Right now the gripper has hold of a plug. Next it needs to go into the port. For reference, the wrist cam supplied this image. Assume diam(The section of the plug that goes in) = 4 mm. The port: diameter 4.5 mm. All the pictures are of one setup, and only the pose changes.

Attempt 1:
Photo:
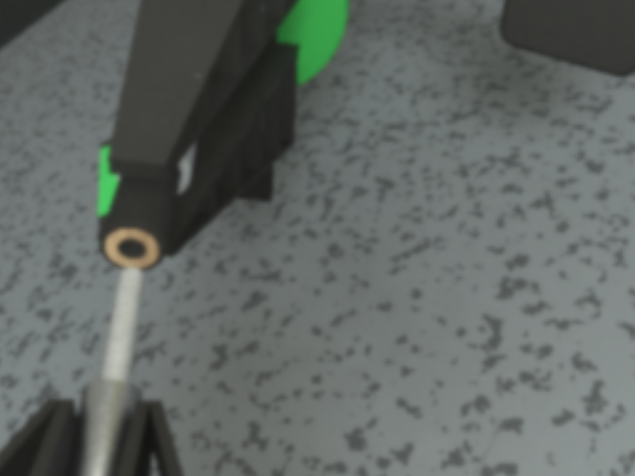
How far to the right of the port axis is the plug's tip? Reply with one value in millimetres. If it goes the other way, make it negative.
1
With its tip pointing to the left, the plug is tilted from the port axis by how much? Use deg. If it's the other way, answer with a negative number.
4.1

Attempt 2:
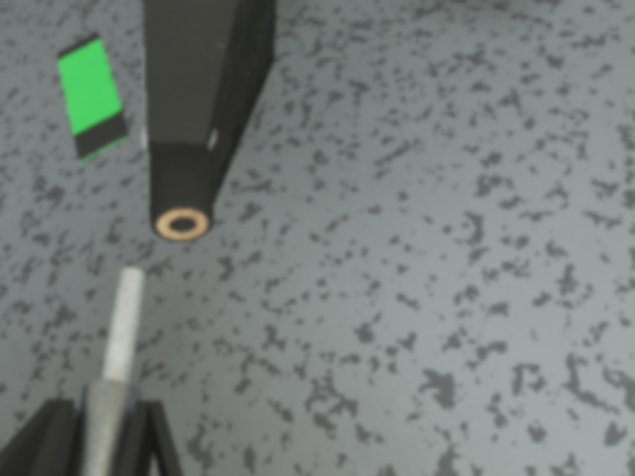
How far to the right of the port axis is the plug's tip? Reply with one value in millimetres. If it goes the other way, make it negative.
-8
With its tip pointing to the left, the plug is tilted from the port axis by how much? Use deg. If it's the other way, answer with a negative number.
-7.5

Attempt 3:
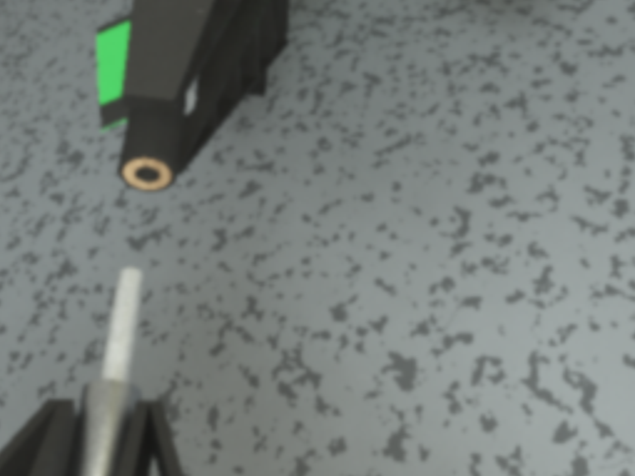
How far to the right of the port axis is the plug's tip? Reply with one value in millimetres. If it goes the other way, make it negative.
0
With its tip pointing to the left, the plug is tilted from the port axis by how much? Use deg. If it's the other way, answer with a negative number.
0.0

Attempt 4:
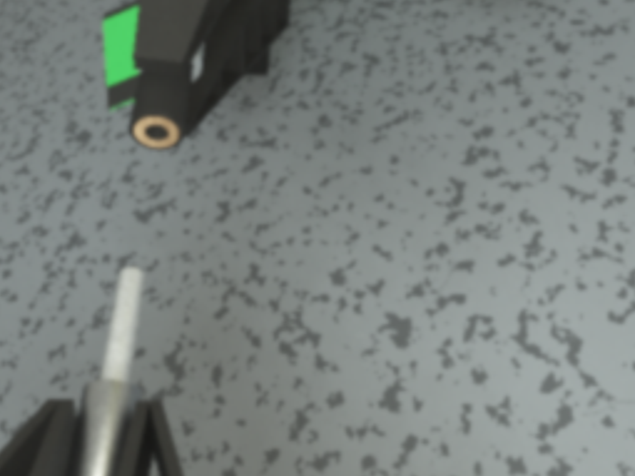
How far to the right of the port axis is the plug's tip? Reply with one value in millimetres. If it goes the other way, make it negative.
0
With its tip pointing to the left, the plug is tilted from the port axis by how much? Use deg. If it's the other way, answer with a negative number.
0.0

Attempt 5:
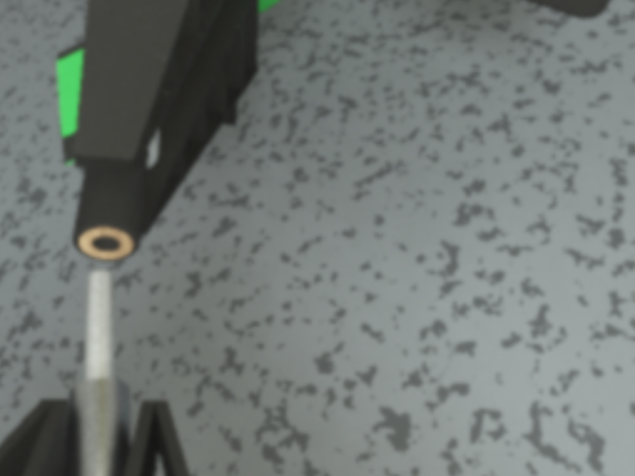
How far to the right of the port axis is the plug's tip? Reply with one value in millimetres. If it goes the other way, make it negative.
0
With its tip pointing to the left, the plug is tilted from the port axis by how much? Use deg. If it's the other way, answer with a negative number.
6.1

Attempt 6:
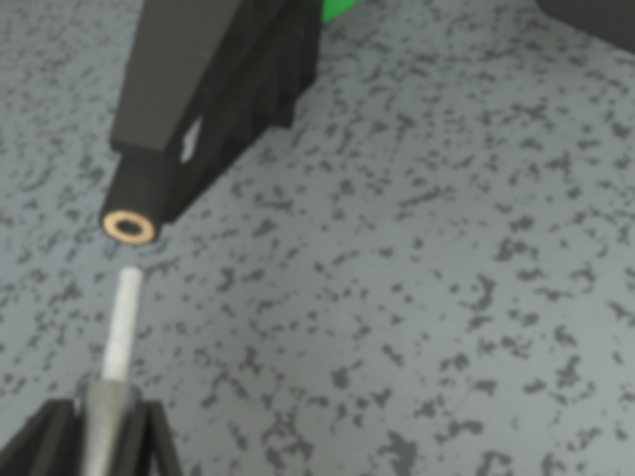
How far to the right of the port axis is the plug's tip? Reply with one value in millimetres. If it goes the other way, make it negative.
3
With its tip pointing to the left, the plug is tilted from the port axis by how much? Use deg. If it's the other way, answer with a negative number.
6.2

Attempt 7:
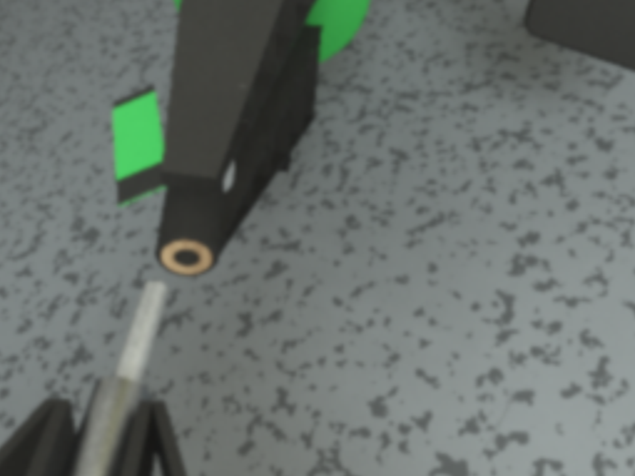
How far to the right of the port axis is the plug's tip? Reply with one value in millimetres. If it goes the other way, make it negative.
-4
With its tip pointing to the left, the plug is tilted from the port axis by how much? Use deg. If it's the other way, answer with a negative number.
-7.2

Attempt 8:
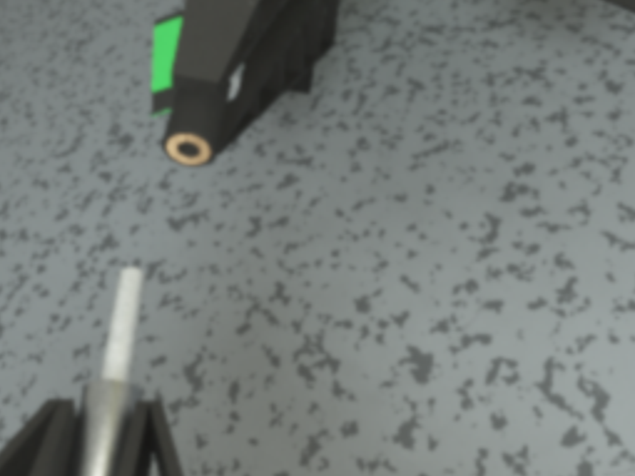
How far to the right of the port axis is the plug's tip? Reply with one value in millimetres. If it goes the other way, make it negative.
-3
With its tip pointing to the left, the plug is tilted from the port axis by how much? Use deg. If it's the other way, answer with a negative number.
5.9
